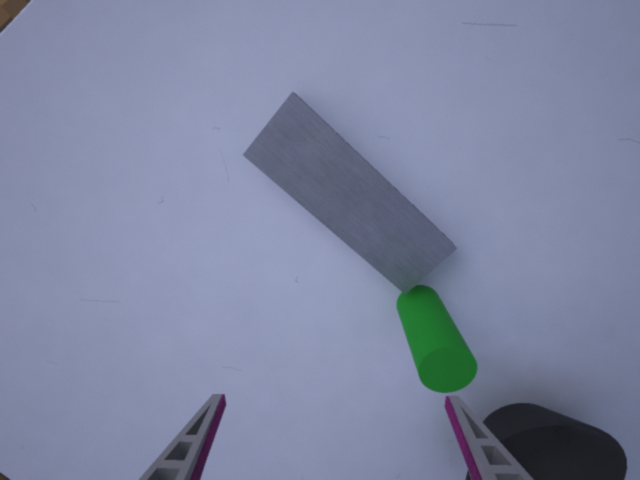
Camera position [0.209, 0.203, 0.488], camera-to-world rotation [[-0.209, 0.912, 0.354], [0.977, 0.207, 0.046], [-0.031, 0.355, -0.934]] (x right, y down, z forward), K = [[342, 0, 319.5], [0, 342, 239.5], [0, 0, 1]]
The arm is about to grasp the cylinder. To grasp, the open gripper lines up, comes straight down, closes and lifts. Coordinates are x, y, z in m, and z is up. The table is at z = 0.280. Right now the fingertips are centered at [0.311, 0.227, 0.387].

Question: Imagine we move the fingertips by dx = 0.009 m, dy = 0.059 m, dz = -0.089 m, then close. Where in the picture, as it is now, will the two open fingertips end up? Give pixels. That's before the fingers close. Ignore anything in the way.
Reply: [354, 317] and [486, 317]

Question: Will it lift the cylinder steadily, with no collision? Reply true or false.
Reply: true

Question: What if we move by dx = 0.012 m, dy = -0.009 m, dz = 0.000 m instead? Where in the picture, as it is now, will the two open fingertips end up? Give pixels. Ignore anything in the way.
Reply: [200, 417] and [413, 419]

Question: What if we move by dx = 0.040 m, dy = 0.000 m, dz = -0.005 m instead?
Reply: [218, 458] and [410, 461]

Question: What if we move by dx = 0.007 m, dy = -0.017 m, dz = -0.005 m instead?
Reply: [184, 394] and [393, 395]

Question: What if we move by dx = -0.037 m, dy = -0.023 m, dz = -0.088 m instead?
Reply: [236, 225] and [380, 224]

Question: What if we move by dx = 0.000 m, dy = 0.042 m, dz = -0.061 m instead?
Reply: [332, 327] and [484, 327]

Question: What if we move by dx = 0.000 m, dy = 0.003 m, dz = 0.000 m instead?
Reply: [232, 400] and [451, 402]
